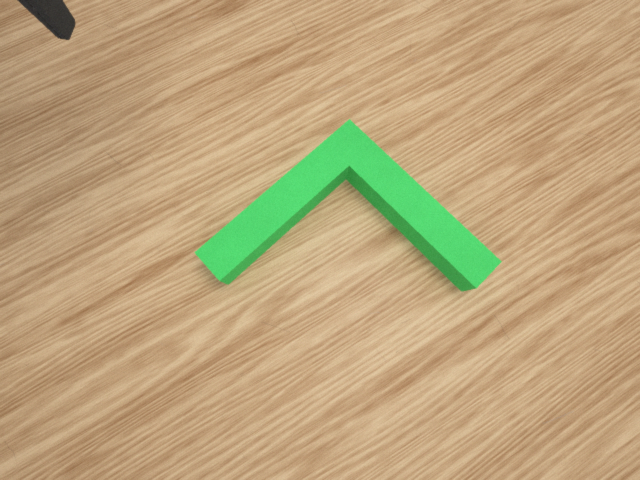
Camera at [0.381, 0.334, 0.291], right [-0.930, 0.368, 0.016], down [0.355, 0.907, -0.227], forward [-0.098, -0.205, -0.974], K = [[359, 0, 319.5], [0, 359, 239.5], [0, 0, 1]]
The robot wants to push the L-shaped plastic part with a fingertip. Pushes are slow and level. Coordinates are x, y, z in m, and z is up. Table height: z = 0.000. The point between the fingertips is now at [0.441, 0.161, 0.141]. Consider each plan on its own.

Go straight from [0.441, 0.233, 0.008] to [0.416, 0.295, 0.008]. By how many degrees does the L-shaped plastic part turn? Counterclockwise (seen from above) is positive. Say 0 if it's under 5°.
21

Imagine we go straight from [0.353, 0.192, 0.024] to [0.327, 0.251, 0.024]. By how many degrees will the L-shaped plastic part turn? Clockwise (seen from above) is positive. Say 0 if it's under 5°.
0

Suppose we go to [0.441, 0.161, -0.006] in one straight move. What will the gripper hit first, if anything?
The table

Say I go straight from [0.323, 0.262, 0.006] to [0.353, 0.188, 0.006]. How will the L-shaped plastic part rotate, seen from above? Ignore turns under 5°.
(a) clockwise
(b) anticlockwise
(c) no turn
c

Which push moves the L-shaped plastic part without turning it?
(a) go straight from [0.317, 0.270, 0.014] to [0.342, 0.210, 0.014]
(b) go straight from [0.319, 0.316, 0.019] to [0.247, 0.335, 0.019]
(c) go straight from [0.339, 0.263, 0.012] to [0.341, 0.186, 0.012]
(a)

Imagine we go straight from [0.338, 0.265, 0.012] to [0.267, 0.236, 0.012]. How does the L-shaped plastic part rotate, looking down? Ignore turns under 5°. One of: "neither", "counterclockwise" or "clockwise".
neither
